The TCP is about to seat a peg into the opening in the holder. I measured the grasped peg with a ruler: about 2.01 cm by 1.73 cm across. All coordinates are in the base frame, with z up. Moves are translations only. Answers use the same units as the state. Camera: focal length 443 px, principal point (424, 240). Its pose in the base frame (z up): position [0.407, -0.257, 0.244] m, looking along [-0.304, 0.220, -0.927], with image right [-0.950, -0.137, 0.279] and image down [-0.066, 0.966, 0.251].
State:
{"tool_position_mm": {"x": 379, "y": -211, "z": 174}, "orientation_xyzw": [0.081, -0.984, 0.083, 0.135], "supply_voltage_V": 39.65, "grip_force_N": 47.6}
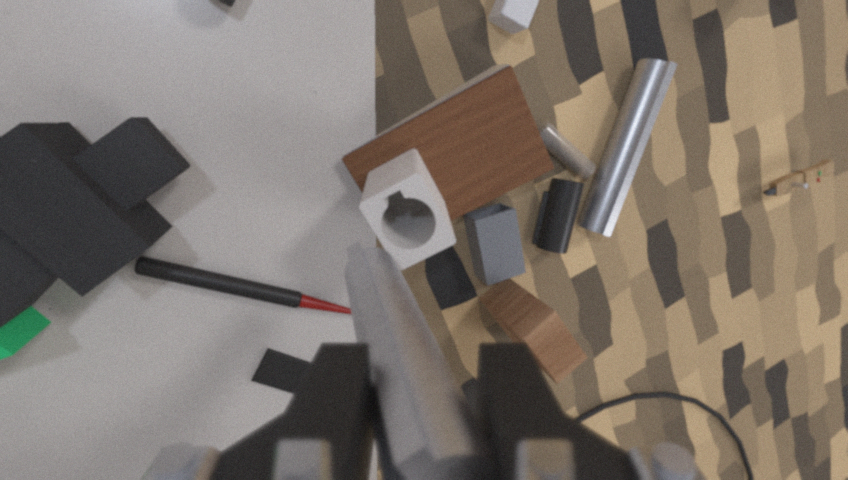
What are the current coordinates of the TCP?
{"x": 379, "y": -211, "z": 174}

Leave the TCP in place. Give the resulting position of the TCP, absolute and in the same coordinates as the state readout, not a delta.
{"x": 379, "y": -211, "z": 174}

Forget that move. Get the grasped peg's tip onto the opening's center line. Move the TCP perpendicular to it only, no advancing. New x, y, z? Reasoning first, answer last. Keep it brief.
Now at {"x": 379, "y": -211, "z": 174}
Move by {"x": -10, "y": -11, "z": 4}
x: 379 - 10 = 369
y: -211 - 11 = -222
z: 174 + 4 = 178
Answer: {"x": 369, "y": -222, "z": 178}

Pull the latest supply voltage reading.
39.65 V
